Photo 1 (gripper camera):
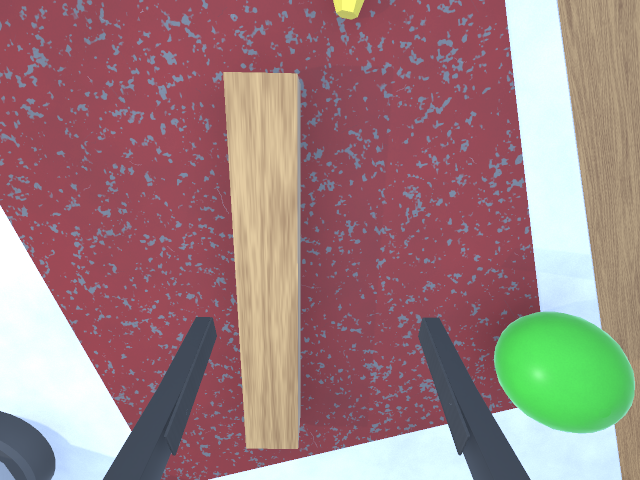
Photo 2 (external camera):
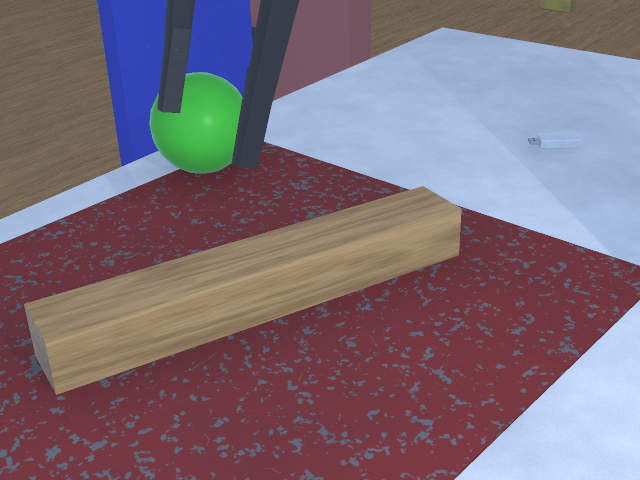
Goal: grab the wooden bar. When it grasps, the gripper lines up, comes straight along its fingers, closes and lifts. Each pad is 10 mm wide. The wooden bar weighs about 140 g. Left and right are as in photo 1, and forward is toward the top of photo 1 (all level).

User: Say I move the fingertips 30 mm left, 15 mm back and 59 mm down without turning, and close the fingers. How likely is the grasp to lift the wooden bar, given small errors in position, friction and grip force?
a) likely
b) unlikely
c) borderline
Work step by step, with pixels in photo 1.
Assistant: Open fingertips: (197, 295) and (336, 296)
Their height above the table: 27 mm
Way in: clear.
The fingers overlap it by 4 mm from their tips.
Width at the pads: 34 mm
Once gripped, the pads press on it head-on.
Weight: about 140 g
Center of mass: (270, 282)
The pads can hold that.
Answer: a
